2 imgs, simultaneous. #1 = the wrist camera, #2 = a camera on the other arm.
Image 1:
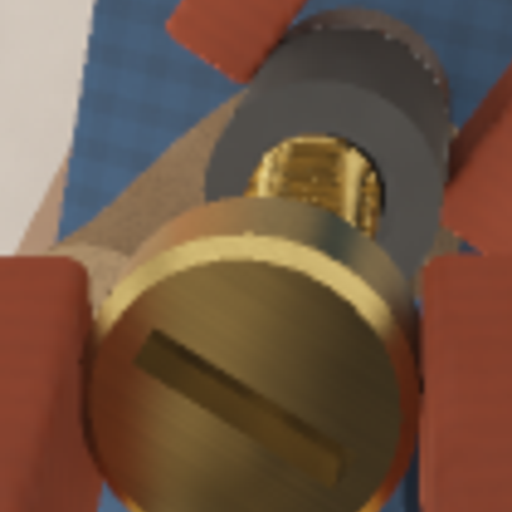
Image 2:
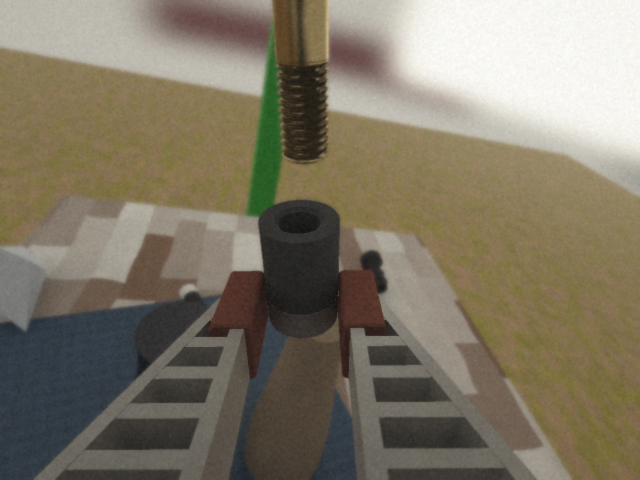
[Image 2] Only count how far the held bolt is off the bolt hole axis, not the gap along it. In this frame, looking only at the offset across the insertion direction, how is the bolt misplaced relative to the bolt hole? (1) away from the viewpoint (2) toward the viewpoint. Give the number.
2
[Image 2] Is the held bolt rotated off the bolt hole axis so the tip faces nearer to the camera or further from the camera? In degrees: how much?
0°
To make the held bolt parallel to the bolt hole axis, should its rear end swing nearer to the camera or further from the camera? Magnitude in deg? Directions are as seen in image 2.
0°
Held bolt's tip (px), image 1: x=315, y=197
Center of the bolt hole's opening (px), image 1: x=322, y=198
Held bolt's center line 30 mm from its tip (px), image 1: x=266, y=343
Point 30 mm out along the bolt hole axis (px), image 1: x=282, y=322
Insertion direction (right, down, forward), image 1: [0.08, -0.24, 0.97]
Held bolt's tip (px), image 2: x=305, y=155
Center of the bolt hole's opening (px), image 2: x=299, y=219
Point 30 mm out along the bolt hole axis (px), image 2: x=293, y=95
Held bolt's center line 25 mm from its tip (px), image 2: x=300, y=18
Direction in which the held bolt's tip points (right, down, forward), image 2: [0.01, 0.82, 0.57]
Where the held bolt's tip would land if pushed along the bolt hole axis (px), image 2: x=307, y=231
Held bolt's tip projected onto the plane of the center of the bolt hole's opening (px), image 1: x=337, y=132
